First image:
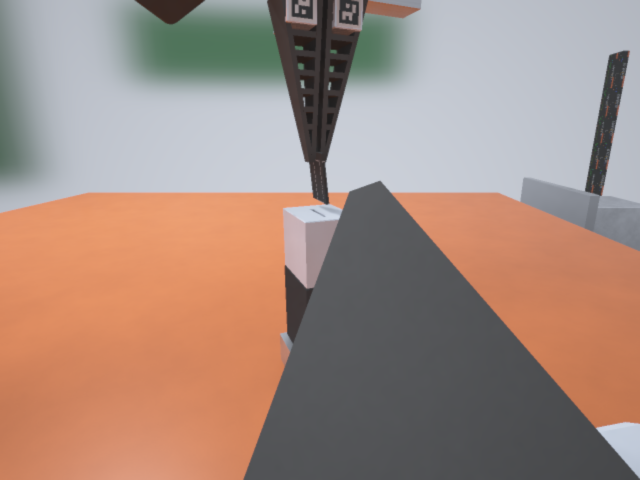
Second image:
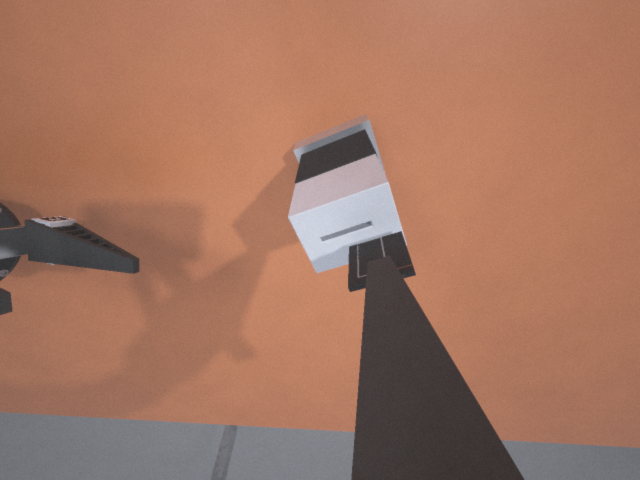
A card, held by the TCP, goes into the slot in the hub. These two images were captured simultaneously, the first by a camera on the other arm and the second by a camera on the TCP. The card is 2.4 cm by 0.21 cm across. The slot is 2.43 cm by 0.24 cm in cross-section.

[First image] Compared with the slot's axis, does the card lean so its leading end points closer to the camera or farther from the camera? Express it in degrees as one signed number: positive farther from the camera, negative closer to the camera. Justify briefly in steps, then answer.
If it were straight, the card would be seen about 80° from end-on
It's seen about 76° from end-on
Its rear end leans 80 - 76 = 4° closer to the camera, so its leading end points farther from the camera
Answer: 4

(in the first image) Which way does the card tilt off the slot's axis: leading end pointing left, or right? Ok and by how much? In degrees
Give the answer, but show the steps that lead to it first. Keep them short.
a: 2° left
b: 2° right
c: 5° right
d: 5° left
Leading end at (320, 201)
20 mm back along its center line: (317, 170)
If it were straight, that would be at (320, 170)
The difference has a component of 2.9 px left
At about 1.57 px/mm, that's 2.9 / 1.57 = 1.8 mm
Its rear end leans asin(1.8 / 20) = 5° that way, so its leading end points right
Answer: c

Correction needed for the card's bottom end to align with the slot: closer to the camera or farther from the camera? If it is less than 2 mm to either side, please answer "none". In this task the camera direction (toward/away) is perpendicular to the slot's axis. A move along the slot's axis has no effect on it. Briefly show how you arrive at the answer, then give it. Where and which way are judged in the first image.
The first image: leading end at (320, 201), slot at (318, 212)
The second image: leading end at (375, 240), slot at (345, 232)
Let g be the gap along the axis, d the offset away from the first image's camera, and s the offset to the right in the first image
s ≈ 1.4 mm
In the first image it looks 7.5 mm out along the axis: 0.98 g + 0.2 d = 7.5
In the second image it looks 12.7 mm across the axis (right is positive): 0.99 d - 0.12 s = 12.7
Solving: g = 5.0 mm, d = 13.0 mm
Answer: Closer
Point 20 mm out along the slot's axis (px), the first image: (318, 180)
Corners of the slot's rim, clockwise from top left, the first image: (310, 209), (314, 208), (328, 216), (324, 216)
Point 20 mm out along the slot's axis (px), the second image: (348, 257)
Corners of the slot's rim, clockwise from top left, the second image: (320, 238), (370, 221), (372, 226), (321, 242)
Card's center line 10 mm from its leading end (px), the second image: (376, 251)
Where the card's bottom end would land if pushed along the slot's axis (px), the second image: (373, 234)
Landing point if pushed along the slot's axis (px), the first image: (321, 208)

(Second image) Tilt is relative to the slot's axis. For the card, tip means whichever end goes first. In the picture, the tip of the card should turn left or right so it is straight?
left

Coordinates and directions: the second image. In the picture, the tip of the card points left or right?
right
